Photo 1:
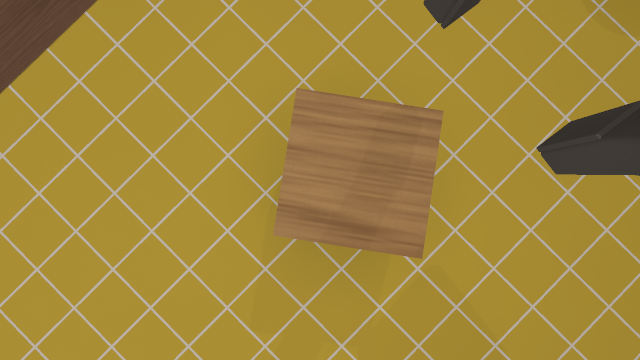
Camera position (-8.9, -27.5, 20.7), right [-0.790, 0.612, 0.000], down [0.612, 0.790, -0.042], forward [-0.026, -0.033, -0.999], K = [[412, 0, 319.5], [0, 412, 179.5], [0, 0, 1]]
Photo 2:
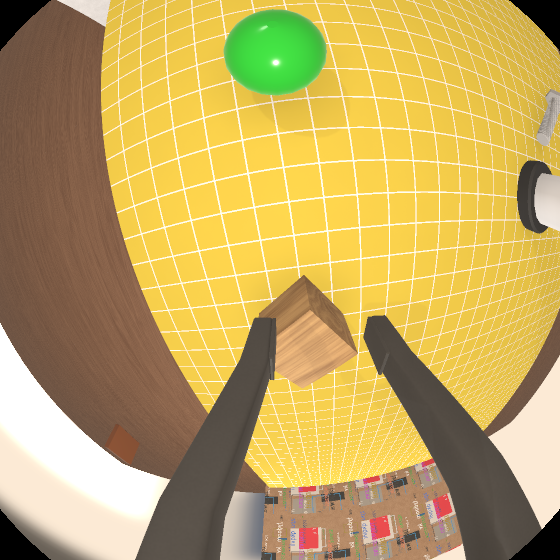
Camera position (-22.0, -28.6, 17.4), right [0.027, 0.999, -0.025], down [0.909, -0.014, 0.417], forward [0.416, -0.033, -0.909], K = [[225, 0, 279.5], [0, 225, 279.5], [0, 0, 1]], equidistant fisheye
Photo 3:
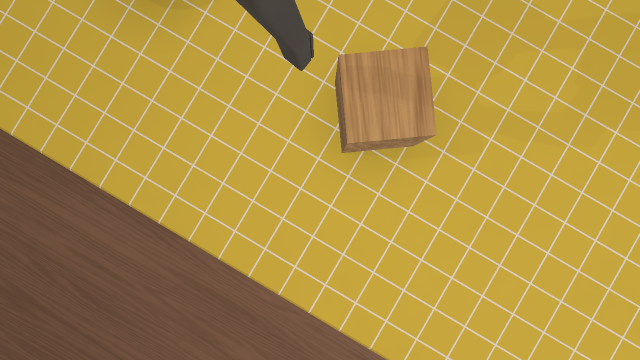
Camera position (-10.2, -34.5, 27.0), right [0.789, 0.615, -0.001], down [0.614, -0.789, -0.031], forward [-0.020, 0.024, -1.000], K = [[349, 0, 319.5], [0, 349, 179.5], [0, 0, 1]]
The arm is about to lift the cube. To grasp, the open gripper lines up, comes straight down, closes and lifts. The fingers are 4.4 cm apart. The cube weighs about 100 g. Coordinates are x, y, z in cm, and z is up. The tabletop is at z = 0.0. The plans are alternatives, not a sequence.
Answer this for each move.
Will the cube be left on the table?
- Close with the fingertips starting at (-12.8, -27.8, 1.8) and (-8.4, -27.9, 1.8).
Yes.
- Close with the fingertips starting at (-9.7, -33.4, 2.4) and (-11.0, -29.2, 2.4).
Yes.
